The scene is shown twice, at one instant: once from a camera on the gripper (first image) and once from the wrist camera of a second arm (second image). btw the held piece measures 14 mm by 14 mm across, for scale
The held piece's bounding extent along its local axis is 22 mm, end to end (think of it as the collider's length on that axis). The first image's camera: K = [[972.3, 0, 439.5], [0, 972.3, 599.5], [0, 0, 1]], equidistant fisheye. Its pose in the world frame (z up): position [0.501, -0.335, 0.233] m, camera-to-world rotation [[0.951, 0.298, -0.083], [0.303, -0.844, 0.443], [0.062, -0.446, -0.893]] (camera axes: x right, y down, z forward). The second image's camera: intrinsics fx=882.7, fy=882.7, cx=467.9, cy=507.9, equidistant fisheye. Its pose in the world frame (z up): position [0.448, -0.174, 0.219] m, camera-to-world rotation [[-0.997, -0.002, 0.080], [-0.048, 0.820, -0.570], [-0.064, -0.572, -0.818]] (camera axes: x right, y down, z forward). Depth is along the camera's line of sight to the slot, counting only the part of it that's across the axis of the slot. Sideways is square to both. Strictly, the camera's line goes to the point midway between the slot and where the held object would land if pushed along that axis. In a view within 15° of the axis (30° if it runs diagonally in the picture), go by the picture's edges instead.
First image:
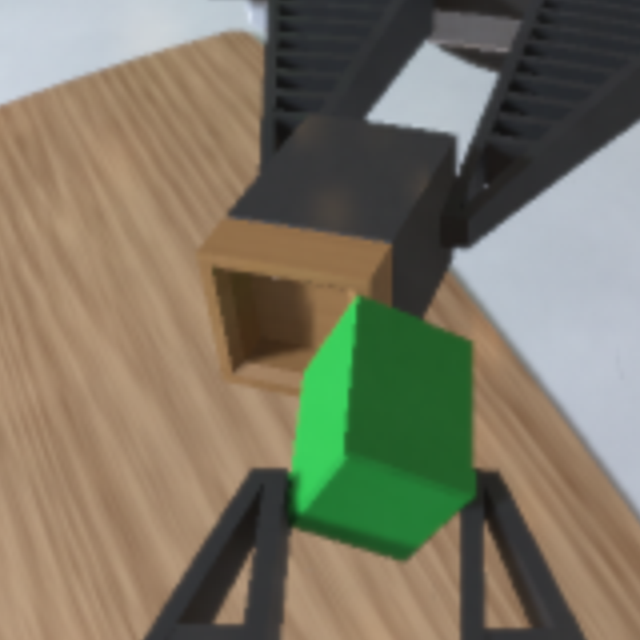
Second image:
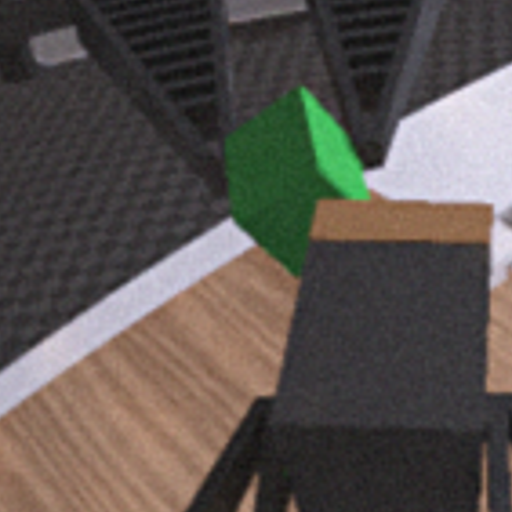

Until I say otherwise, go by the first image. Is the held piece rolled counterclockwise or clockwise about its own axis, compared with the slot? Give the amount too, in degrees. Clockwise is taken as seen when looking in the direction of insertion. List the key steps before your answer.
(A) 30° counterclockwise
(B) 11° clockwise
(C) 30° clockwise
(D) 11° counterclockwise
Across its tip, its midline runs from (334, 333) to (437, 373)
Matched to the slot, that would run from (329, 353) to (444, 353)
So it's rolled about 30° clockwise
Answer: C

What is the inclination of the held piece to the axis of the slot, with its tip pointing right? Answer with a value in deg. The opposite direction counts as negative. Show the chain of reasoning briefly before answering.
Tip at (386, 353)
20 mm back along its center line: (377, 497)
If it were straight, that would be at (320, 484)
The difference has a component of 55.8 px right
At about 9.98 px/mm, that's 55.8 / 9.98 = 5.6 mm
Its back end leans asin(5.6 / 20) = 16° that way, so its tip points left
Answer: -16

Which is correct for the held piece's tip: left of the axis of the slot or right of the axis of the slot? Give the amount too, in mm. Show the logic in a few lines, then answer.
Tip at (386, 353), slot at (288, 335)
Gap along the axis ≈ 3.1 mm
Pushed straight in, it lands at (395, 335)
Its miss has a component of 93.1 px right
Scale that way ≈ 8.49 px/mm
Offset = 93.1 / 8.49 = 11.0 mm
Answer: right, 11.0 mm

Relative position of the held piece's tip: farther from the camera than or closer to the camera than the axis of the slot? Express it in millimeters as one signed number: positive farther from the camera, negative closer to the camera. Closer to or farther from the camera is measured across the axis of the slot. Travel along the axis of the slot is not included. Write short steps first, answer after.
The first image: tip at (386, 353), slot at (288, 335)
The second image: tip at (306, 225), slot at (408, 262)
Let g be the gap along the axis, d the offset away from the first image's camera, and s the offset to the right in the first image
s ≈ 11.0 mm
In the first image it looks -4.0 mm out along the axis: 0.75 g + 0.66 d - 0.04 s = -4.0
In the second image it looks 3.4 mm out along the axis: 0.7 g - 0.6 d - 0.38 s = 3.4
Solving: g = 3.1 mm, d = -9.0 mm
Answer: -9.0

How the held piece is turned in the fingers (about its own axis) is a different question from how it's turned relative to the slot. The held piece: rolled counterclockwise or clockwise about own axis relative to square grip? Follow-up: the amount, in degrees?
clockwise, 30°

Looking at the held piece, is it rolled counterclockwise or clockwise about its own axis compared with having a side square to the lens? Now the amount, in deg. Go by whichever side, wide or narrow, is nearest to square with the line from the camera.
clockwise, 25°
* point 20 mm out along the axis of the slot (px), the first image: (217, 455)
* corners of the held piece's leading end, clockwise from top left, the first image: (360, 295), (466, 338), (409, 405), (310, 368)
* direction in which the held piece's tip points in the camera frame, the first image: [0.01, -0.87, 0.50]
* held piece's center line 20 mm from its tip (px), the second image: (291, 146)
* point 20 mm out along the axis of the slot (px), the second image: (420, 169)
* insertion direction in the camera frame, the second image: [-0.04, 0.87, -0.50]
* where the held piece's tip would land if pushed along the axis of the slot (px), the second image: (302, 241)

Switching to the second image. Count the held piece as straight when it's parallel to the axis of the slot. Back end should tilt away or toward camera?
toward
